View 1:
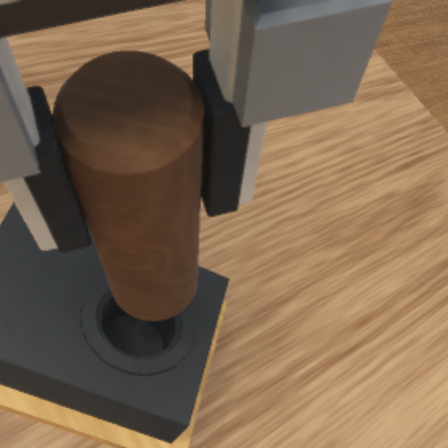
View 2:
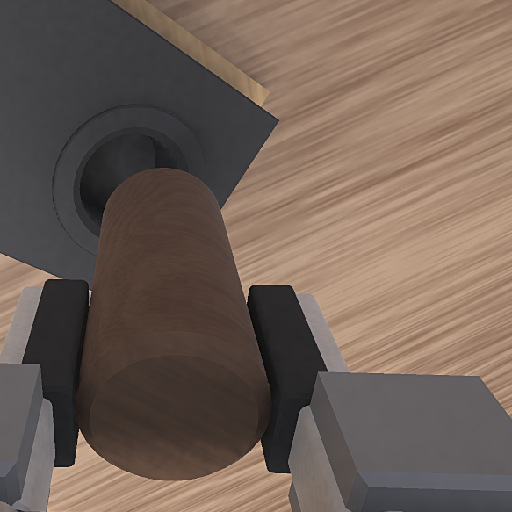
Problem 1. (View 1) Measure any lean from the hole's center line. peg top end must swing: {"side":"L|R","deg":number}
{"side":"R","deg":14.1}
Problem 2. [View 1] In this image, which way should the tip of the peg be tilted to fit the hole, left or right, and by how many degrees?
Left, 14.1 degrees
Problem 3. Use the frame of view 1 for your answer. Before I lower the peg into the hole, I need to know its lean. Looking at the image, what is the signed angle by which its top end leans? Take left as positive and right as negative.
14.1°
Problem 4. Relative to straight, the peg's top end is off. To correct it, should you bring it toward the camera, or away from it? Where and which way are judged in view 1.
away
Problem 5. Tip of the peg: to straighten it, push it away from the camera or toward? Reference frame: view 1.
Toward
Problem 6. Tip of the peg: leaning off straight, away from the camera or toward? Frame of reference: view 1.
Away
